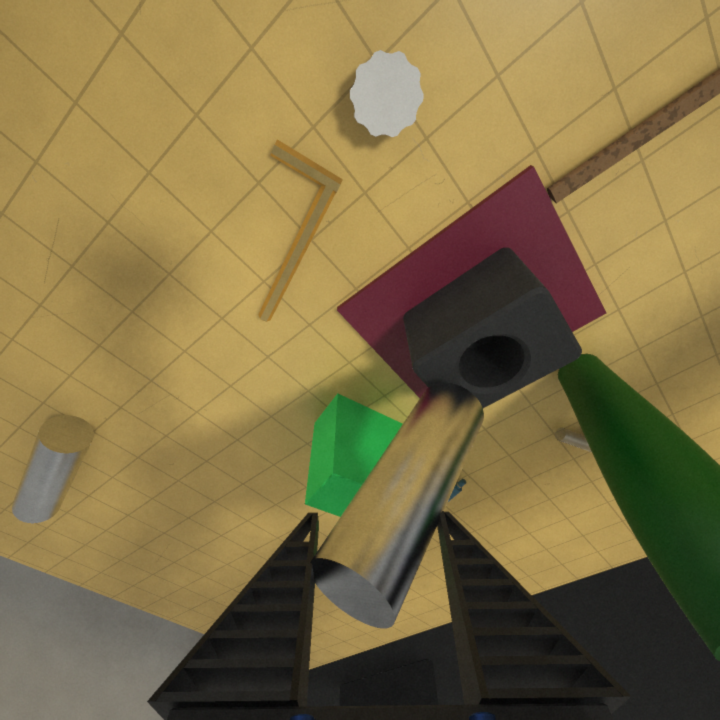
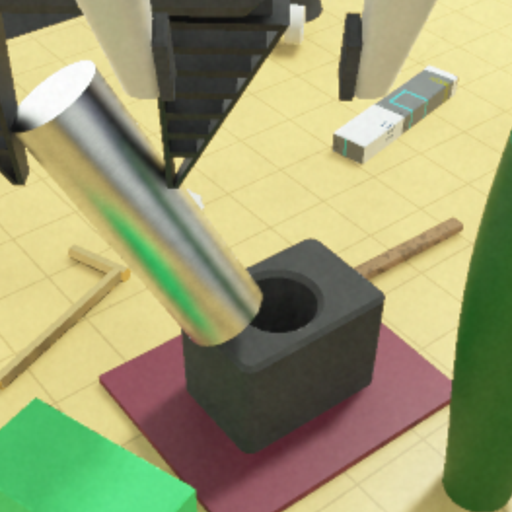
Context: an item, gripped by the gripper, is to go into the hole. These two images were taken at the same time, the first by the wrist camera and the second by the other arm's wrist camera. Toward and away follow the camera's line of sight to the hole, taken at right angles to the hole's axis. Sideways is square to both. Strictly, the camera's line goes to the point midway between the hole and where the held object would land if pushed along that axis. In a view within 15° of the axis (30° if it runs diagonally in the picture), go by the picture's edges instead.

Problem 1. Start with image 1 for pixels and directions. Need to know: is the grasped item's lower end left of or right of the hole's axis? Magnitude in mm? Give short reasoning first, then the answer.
Tip at [451, 409], hole at [492, 365]
Gap along the axis ≈ 9.3 mm
Pushed straight in, it lands at [447, 395]
Its miss has a component of 52.5 px left
Scale that way ≈ 2.38 px/mm
Offset = 52.5 / 2.38 = 22.1 mm
Answer: Left, 22.1 mm
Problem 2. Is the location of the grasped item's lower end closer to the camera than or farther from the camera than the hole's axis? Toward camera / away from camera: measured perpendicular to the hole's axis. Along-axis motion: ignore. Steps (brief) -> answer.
Image 1: tip at [451, 409], hole at [492, 365]
Image 2: tip at [224, 312], hole at [277, 300]
Let g be the gap along the axis, d the offset away from image 1's camera, and s the offset to the right in image 1
s ≈ -22.0 mm
In image 1 it looks 10.3 mm out along the axis: 0.65 g + 0.76 d + 0.07 s = 10.3
In image 2 it looks -4.4 mm out along the axis: 0.73 g - 0.62 d + 0.28 s = -4.4
Solving: g = 9.1 mm, d = 7.8 mm
Answer: Farther
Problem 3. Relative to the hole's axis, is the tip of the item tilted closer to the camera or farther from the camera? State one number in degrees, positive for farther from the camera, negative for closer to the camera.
13
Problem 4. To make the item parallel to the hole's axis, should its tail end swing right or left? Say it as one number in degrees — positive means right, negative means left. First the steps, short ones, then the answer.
Tip at [451, 409]
50 mm back along its center line: [403, 497]
If it were straight, that would be at [481, 514]
The difference has a component of 67.9 px left
At about 3.02 px/mm, that's 67.9 / 3.02 = 22.5 mm
Its tail end leans asin(22.5 / 50) = 27° that way, so its tip points right
Answer: 27
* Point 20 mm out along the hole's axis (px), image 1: [507, 396]
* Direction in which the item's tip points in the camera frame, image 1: [0.49, -0.50, 0.71]
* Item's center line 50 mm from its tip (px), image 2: [132, 197]
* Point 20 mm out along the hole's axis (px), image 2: [279, 254]
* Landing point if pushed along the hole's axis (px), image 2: [225, 332]
